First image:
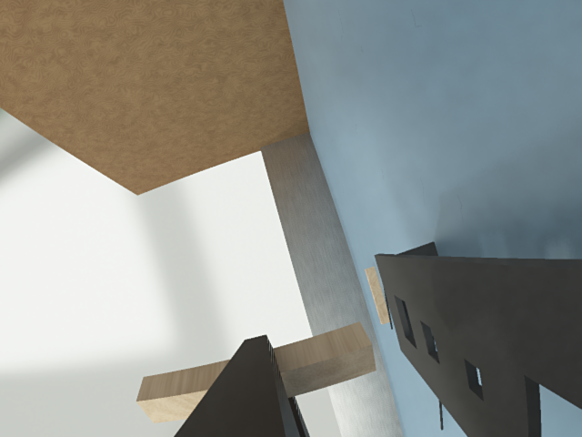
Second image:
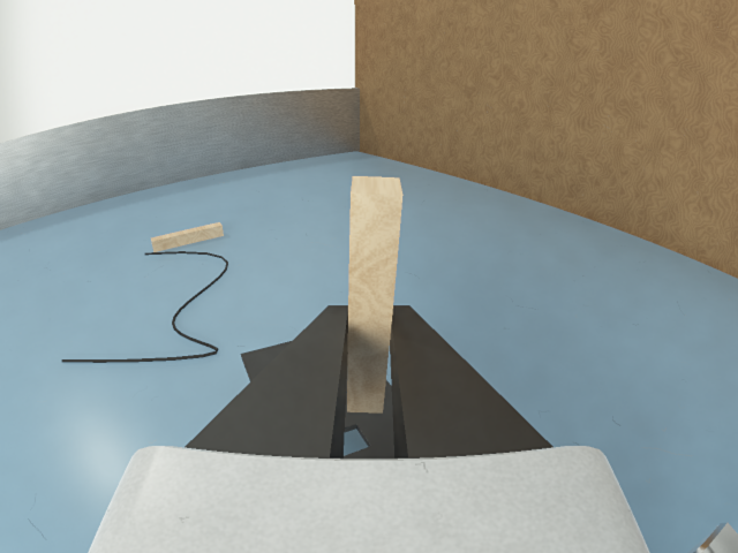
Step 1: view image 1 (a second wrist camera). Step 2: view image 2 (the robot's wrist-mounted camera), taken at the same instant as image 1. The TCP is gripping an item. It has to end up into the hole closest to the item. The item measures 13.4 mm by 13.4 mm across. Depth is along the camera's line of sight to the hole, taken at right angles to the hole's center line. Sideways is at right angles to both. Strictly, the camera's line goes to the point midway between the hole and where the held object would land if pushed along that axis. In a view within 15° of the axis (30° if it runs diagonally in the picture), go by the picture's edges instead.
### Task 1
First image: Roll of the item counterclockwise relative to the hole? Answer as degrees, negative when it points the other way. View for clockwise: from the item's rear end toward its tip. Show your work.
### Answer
Across its tip, its midline runs from x=365, y=332 to x=370, y=358
Matched to the hole, that would run from x=363, y=328 to x=372, y=362
So it's rolled about 27° clockwise
=> -27

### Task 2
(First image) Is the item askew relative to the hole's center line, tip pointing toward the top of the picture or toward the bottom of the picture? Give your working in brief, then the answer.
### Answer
Tip at x=368, y=345
50 mm back along its center line: x=233, y=384
If it were straight, that would be at x=236, y=379
The difference has a component of 4.9 px toward the bottom of the picture
At about 2.65 px/mm, that's 4.9 / 2.65 = 1.8 mm
Its rear end leans asin(1.8 / 50) = 2° that way, so its tip points toward the top of the picture
=> Up

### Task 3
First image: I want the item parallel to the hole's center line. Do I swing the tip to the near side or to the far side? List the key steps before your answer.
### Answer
If it were straight, the item would be seen about 87° from end-on
It's seen about 82° from end-on
Its rear end leans 87 - 82 = 5° to the near side, so its tip points to the far side
=> Near side

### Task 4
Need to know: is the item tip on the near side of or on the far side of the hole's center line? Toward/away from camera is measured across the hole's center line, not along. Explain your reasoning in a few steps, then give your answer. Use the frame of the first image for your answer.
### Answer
The first image: tip at x=368, y=345, hole at x=429, y=342
The second image: tip at x=365, y=399, hole at x=348, y=439
Let g be the gap along the axis, d the offset away from the first image's camera, and s the offset downward in the first image
s ≈ -6.2 mm
In the first image it looks 21.1 mm out along the axis: 0.98 g + 0.22 d + 0.01 s = 21.1
In the second image it looks 7.3 mm across the axis (right is positive): -0.67 d - 0.75 s = 7.3
Solving: g = 22.5 mm, d = -4.0 mm
=> Near side

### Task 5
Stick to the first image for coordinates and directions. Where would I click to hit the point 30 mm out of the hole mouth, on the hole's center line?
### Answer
x=352, y=368

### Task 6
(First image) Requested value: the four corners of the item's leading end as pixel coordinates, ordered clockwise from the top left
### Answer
x=359, y=321, x=372, y=344, x=376, y=370, x=364, y=347

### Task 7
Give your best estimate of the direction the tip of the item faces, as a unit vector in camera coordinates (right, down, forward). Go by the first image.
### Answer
[0.96, -0.29, 0.04]

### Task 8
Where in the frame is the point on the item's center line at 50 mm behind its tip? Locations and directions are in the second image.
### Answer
x=370, y=293

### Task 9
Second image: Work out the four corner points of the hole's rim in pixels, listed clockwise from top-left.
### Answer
x=326, y=434, x=356, y=423, x=370, y=445, x=339, y=456

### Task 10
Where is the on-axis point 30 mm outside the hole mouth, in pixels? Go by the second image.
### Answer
x=345, y=388

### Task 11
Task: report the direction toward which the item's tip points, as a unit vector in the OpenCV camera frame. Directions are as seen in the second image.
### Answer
[-0.04, 0.84, 0.53]

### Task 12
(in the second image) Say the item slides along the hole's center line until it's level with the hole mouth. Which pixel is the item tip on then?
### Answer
x=365, y=436

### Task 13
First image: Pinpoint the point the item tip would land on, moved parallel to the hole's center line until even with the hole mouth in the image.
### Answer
x=427, y=325
